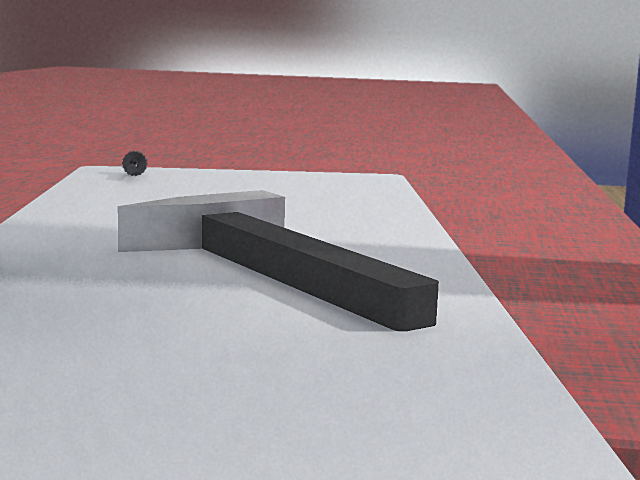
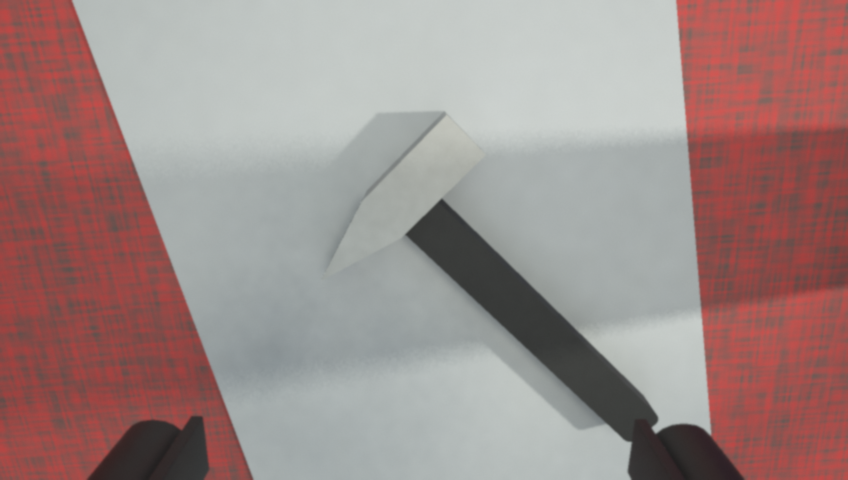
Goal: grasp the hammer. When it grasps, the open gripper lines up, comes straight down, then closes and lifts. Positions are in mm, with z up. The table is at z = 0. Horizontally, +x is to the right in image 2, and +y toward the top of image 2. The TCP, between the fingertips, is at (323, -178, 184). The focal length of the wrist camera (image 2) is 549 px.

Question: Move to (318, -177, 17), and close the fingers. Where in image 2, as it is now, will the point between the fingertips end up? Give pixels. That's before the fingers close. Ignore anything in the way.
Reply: (409, 207)

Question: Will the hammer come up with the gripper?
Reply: Yes.

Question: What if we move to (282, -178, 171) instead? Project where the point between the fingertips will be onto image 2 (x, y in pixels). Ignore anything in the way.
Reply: (207, 401)

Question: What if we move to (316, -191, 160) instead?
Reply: (387, 422)
